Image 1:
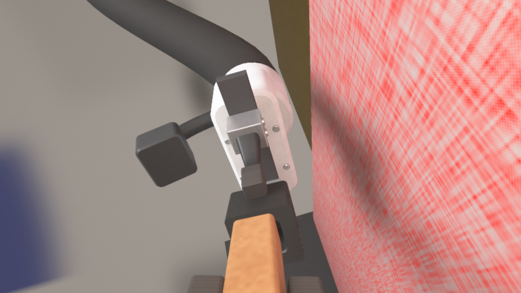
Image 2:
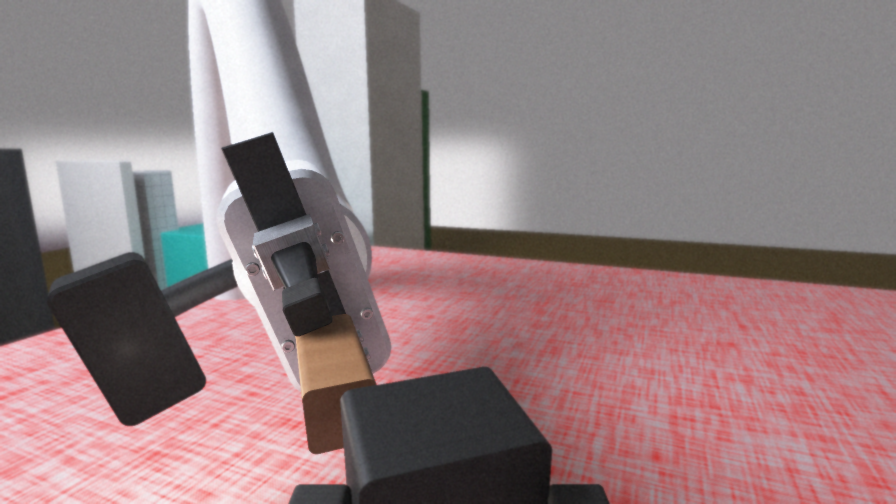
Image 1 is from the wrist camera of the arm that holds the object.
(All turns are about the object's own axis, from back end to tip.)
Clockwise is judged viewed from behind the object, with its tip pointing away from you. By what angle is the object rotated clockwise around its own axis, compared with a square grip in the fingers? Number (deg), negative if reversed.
-15
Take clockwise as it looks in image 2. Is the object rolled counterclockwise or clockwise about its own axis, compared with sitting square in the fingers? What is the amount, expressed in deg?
15 degrees clockwise
